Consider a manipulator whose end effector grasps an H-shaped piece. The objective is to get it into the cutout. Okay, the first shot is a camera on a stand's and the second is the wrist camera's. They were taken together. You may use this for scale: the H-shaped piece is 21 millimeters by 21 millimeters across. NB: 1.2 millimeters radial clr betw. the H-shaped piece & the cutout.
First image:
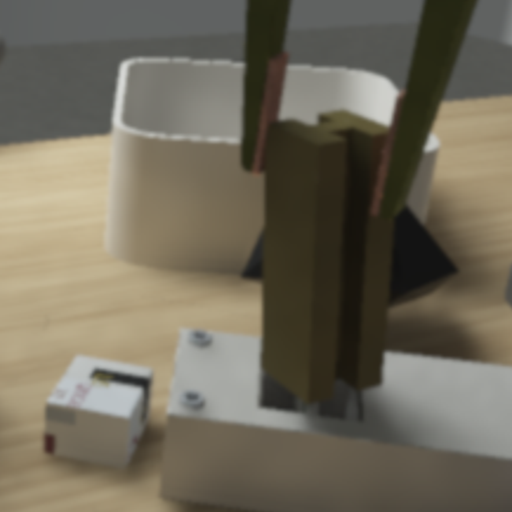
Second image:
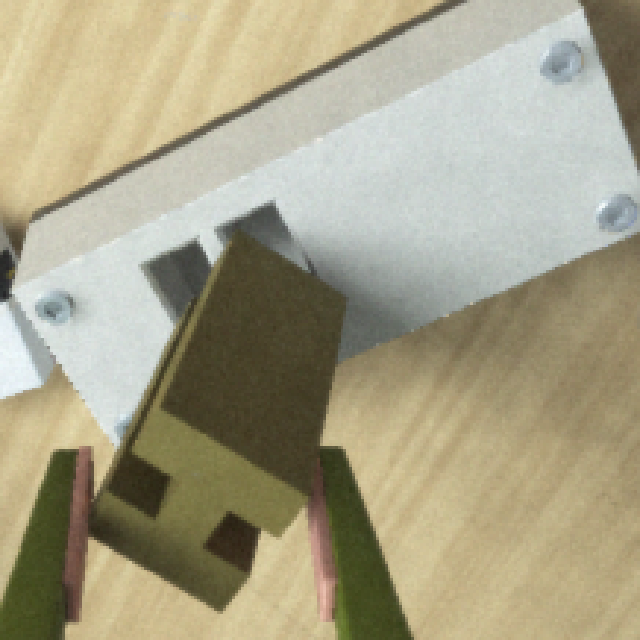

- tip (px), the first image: (320, 376)
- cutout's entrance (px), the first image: (309, 383)
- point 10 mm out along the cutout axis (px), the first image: (315, 351)
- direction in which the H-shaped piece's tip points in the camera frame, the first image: [0.07, 0.92, 0.40]
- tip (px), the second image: (259, 313)
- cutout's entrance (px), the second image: (241, 294)
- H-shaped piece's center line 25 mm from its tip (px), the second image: (237, 378)
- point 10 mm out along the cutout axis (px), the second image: (242, 323)
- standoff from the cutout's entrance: 4.4 mm
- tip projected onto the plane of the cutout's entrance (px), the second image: (258, 301)
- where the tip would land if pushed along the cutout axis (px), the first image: (317, 390)
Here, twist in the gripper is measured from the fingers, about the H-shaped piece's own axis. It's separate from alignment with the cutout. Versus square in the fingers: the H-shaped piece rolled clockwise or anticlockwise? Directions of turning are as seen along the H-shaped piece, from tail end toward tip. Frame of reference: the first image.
clockwise
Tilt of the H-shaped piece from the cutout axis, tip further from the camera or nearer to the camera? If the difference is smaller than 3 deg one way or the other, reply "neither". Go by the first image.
nearer
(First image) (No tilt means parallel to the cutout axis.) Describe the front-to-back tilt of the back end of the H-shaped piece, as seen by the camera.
Leaning away from the camera
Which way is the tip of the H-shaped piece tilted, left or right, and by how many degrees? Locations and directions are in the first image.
Right, 7 degrees
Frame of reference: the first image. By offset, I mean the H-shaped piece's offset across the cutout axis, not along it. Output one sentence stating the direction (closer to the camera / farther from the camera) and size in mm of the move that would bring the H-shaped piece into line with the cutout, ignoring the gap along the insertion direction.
Move it 2.2 mm farther from the camera.
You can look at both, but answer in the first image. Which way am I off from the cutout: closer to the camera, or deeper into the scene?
Closer to the camera.
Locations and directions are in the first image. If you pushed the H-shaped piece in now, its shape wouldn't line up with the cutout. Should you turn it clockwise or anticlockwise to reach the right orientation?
Turn it clockwise.
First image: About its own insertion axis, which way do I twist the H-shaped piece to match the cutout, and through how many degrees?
Clockwise, through 33 degrees.
